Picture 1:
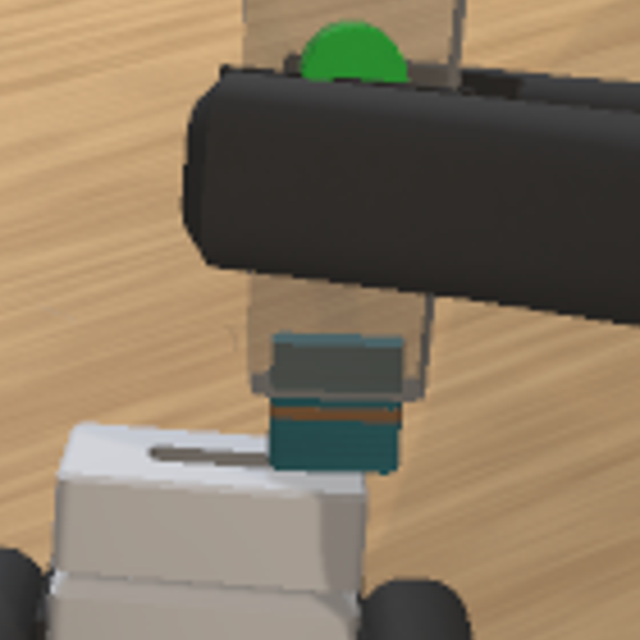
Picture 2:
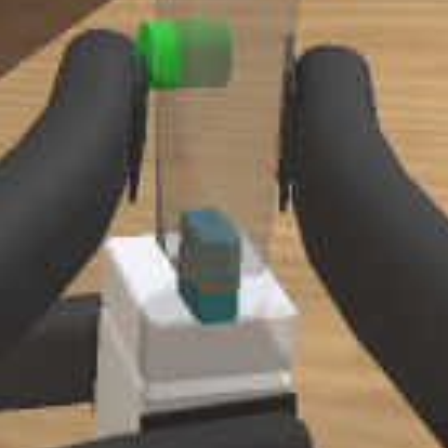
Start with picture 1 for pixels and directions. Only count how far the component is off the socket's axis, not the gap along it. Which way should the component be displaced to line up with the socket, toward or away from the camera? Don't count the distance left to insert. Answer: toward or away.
away

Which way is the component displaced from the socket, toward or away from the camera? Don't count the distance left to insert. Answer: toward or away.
toward

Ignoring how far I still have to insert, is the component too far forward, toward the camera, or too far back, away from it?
It's too far forward.

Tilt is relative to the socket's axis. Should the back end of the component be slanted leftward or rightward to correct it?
It should be slanted rightward.

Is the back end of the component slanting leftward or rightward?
It slants leftward.

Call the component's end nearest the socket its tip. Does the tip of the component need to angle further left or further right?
Further left

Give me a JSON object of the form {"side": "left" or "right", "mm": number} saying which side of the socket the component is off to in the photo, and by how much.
{"side": "right", "mm": 8}
